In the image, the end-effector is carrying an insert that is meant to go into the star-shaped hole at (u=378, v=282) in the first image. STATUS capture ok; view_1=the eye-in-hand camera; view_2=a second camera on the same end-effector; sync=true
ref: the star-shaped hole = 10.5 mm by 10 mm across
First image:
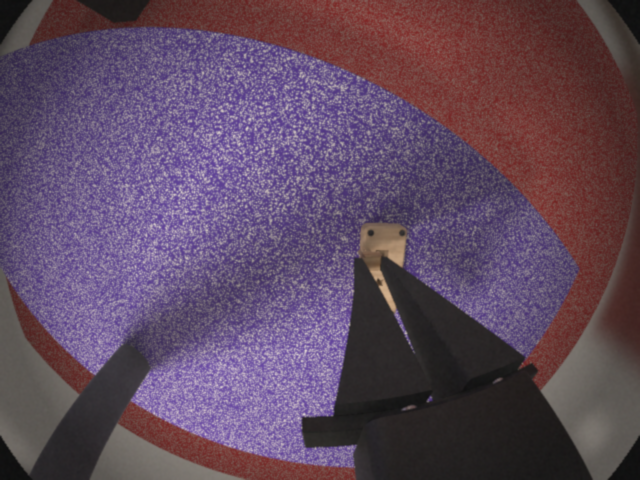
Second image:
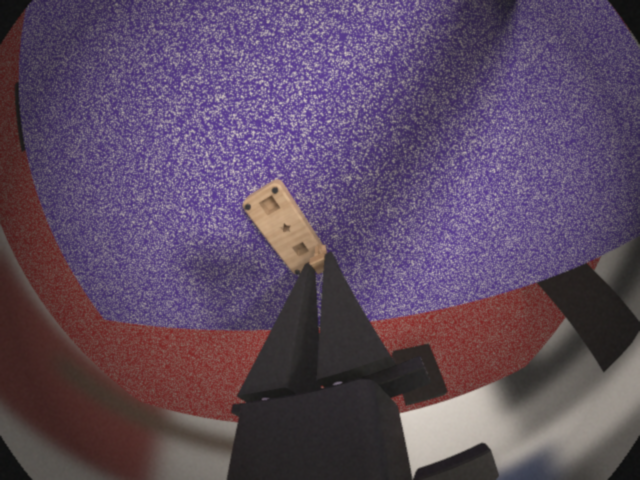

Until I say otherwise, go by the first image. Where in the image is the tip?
(362, 251)
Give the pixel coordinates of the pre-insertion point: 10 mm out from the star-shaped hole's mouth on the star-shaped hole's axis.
(381, 287)
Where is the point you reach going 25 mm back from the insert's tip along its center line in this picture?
(371, 262)
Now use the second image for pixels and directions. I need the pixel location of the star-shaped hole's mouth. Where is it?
(285, 228)
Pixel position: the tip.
(320, 247)
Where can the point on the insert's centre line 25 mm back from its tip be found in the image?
(320, 264)
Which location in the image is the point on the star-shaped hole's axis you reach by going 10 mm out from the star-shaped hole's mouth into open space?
(284, 233)
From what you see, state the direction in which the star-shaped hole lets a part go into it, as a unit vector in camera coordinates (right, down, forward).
[-0.05, -0.51, 0.86]
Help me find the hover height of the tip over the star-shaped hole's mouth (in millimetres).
2.8 mm
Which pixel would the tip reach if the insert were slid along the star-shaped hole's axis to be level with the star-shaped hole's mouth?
(320, 245)
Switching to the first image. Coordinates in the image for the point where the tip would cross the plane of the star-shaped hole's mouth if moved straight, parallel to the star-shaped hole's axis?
(362, 250)
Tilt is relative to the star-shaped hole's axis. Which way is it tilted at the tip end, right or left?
left
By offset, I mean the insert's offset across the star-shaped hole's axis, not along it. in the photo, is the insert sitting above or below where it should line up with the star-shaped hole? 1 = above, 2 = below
1
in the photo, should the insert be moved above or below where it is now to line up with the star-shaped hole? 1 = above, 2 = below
2
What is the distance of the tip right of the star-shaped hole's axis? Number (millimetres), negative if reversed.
-17.8
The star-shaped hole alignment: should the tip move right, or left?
Right
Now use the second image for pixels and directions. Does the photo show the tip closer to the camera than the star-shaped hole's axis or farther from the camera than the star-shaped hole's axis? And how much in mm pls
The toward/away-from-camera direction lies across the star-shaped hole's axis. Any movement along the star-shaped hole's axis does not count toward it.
Farther, 17.3 mm
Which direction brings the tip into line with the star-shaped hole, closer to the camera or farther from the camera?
Closer
